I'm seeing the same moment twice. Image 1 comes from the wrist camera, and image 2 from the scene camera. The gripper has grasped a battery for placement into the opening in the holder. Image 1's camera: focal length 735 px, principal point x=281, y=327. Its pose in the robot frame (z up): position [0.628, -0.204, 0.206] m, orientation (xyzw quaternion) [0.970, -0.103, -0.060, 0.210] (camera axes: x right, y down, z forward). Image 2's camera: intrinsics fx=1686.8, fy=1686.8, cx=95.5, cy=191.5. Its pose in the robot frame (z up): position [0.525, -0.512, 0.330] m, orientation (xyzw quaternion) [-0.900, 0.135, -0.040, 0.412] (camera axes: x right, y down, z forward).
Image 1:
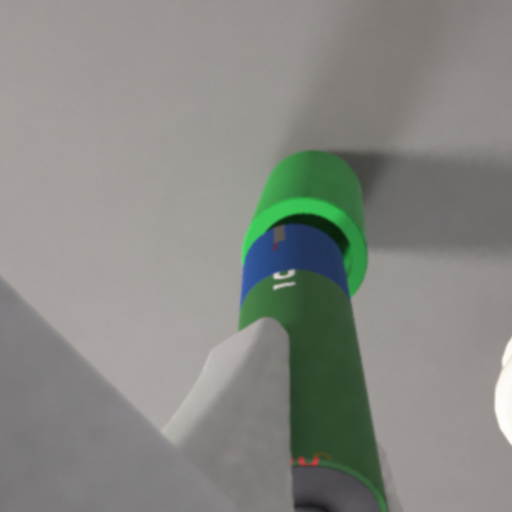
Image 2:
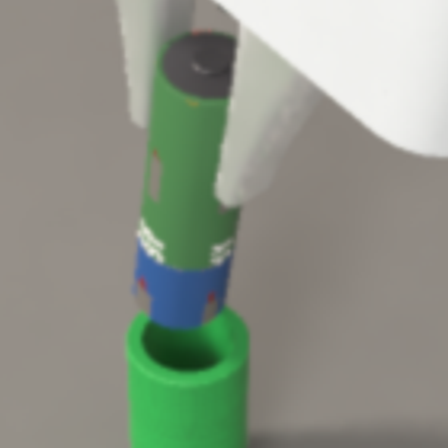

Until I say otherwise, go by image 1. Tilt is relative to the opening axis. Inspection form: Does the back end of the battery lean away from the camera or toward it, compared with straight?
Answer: The back end leans 6° away from the camera.
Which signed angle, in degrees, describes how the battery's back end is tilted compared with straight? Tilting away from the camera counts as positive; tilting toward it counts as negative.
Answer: +6°
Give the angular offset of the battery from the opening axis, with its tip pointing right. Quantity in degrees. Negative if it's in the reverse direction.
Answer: -5
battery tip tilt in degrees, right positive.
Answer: -5
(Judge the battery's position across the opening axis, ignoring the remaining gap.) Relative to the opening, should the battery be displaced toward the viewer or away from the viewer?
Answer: Away from the viewer
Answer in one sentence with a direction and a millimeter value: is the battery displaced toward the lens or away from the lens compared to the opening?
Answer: It is displaced 1.9 mm toward the lens.
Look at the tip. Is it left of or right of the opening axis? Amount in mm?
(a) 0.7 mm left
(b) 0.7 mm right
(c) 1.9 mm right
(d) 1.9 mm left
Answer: d
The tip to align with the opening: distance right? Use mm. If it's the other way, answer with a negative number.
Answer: 1.9
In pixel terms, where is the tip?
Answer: x=293, y=270
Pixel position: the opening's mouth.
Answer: x=304, y=259
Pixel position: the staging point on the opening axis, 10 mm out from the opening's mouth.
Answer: x=302, y=275
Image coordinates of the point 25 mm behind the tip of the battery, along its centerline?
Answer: x=296, y=334
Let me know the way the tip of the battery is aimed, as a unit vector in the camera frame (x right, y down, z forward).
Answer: [-0.01, -0.52, 0.85]
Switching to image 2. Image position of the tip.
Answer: x=179, y=293
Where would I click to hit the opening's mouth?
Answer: x=188, y=338
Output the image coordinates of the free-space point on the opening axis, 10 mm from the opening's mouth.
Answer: x=187, y=307
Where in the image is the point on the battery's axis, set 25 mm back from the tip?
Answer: x=189, y=219
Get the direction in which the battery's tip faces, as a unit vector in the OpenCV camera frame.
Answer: [-0.05, 0.68, 0.73]
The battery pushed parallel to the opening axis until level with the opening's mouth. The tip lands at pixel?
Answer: x=180, y=332
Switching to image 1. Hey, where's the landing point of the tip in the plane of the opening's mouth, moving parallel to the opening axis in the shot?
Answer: x=297, y=250
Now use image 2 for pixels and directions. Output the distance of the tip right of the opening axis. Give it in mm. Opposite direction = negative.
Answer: -1.8
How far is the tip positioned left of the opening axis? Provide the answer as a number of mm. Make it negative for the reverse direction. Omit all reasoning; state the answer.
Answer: 1.8
